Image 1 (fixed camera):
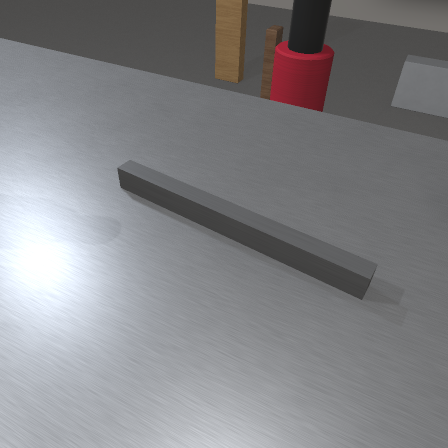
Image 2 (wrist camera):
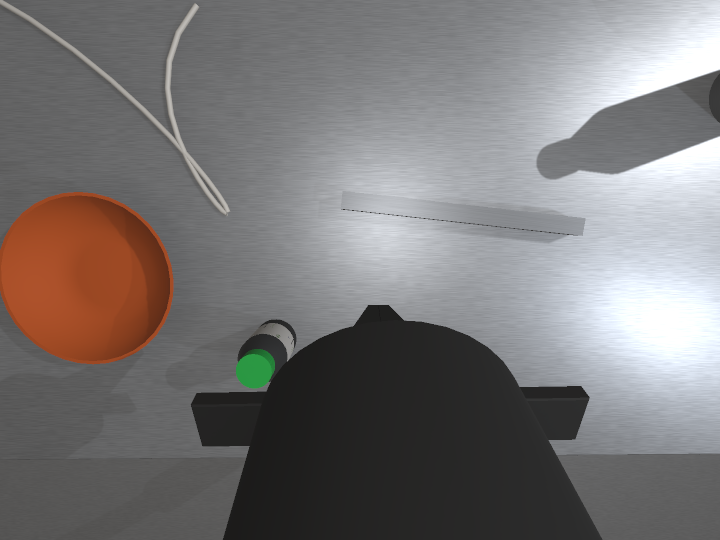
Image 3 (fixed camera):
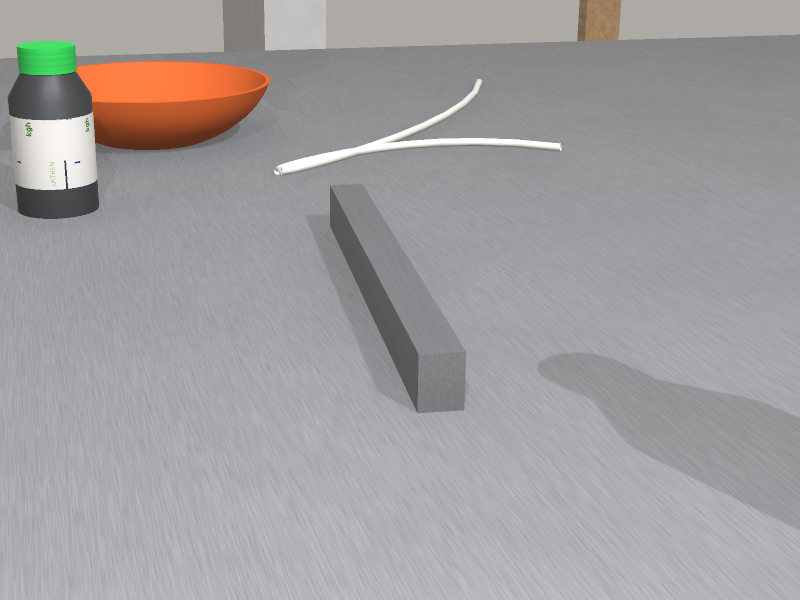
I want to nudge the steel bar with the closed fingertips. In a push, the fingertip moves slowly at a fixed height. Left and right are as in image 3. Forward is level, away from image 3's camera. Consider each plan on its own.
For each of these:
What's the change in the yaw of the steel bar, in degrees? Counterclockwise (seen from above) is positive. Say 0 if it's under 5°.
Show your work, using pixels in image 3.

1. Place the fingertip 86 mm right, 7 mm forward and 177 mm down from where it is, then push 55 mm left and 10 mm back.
Center of mass: (384, 276)
Path: (416, 217) to (297, 221)
Looking along the push, its line passes 72 mm right of the center of mass.
Pushing on the right turns it counterclockwise.
Answer: 19

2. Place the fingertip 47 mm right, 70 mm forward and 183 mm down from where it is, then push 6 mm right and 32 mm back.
Center of mass: (384, 276)
Path: (338, 195) to (347, 212)
The line of the push goes through the center of mass.
That leaves almost no lever to turn it.
Answer: 0
